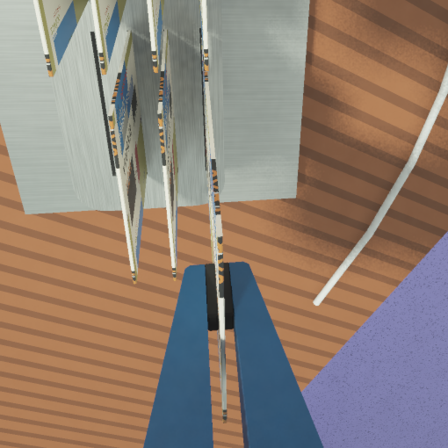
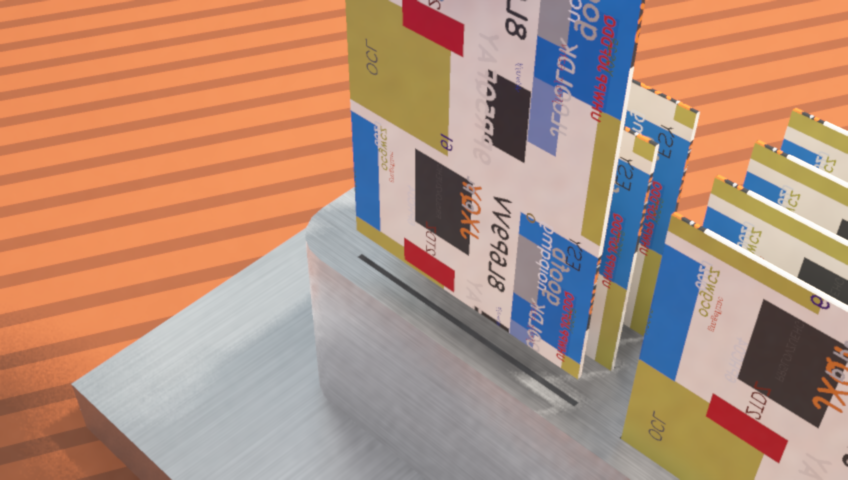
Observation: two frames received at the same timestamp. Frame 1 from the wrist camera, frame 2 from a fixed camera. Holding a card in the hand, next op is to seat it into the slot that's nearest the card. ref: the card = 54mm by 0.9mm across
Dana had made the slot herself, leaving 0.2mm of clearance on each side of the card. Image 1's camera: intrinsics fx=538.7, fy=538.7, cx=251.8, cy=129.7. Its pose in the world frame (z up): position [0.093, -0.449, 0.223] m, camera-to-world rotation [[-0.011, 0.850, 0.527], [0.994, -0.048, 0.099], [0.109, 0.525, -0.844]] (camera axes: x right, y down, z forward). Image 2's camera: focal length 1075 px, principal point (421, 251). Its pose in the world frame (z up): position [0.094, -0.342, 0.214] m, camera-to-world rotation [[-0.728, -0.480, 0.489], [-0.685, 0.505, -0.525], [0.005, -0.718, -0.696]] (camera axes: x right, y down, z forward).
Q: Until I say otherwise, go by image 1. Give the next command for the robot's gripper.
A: It's lined up and straight, so guide it straight in.
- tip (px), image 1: (205, 115)
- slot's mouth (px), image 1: (204, 105)
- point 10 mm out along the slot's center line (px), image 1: (205, 120)
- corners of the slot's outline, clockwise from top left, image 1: (199, 31), (203, 31), (208, 168), (205, 168)
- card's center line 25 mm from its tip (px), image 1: (209, 159)
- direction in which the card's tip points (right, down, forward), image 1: [-0.11, -0.52, 0.84]
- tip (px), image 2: (461, 299)
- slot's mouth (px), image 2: (460, 325)
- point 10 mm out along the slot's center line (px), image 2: (462, 288)
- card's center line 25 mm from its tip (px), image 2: (466, 196)
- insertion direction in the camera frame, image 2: [0.00, 0.72, 0.70]
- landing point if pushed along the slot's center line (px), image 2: (460, 325)
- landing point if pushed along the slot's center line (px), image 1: (205, 105)
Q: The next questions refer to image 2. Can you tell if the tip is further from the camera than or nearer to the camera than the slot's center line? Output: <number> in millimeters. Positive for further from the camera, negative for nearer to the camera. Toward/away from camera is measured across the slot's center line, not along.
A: -0.1
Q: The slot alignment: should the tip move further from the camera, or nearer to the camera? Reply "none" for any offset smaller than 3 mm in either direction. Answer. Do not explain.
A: none
